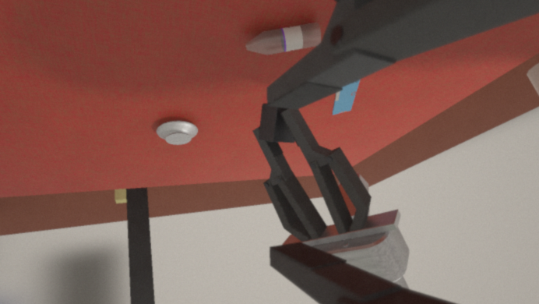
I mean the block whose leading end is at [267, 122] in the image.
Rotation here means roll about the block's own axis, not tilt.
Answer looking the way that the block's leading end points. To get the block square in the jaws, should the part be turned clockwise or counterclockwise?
clockwise
